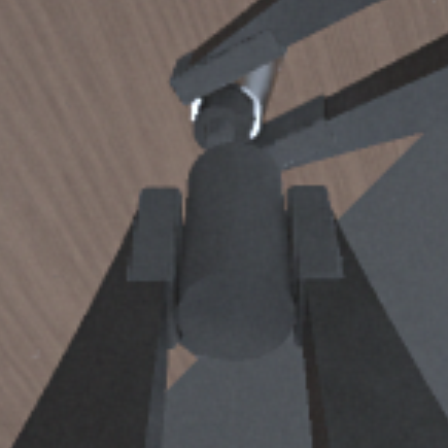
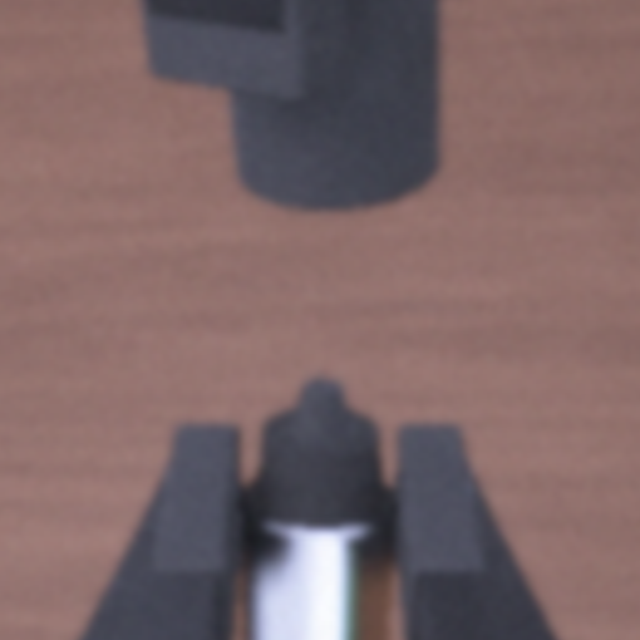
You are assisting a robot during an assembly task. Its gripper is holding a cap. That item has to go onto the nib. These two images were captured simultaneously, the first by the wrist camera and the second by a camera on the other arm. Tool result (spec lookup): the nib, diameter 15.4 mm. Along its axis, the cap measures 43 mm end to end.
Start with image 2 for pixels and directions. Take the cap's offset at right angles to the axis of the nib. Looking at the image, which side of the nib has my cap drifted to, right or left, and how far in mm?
Right, 1 mm

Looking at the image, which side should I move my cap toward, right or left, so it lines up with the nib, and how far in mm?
Left, 1 mm

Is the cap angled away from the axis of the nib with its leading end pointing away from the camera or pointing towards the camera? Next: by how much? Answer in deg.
9° away

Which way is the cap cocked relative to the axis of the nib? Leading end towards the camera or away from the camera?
Away

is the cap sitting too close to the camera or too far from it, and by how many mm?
too close to the camera, 12 mm

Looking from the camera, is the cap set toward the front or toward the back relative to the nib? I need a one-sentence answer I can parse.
It is set toward the front.

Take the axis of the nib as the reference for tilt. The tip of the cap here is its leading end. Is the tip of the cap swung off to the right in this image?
Yes.

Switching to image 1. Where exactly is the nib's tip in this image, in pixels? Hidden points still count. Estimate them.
(215, 142)

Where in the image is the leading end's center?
(234, 182)

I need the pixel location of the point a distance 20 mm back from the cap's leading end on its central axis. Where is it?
(235, 237)

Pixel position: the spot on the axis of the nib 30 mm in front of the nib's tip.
(188, 209)

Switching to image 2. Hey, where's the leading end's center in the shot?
(338, 167)

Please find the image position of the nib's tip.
(322, 385)

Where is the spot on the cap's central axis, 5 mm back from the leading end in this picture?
(336, 117)

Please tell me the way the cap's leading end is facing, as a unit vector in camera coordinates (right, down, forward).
[0.06, 0.79, 0.61]

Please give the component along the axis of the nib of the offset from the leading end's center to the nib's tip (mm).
28

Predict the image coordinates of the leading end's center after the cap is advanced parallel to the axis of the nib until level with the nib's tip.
(329, 431)

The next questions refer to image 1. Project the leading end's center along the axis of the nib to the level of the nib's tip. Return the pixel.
(255, 121)

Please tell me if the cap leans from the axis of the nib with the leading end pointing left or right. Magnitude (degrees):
10° left

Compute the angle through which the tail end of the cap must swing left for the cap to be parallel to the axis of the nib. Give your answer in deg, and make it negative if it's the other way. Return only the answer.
+10

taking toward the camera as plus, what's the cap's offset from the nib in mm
+9 mm

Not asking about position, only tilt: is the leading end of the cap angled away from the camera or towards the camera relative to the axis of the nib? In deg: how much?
4° away

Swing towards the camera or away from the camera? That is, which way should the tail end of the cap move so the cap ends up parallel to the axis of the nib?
Away

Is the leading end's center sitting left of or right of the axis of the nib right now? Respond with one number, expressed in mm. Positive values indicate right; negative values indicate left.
+7
